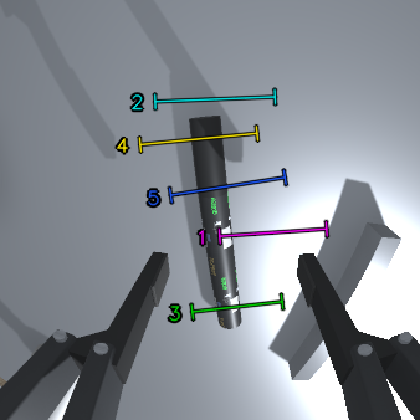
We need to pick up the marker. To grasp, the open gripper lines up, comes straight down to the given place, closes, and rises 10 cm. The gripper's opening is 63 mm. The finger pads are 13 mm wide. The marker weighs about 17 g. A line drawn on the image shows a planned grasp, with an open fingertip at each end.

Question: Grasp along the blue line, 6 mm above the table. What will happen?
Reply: It's held firmly, and lifts cleanly.
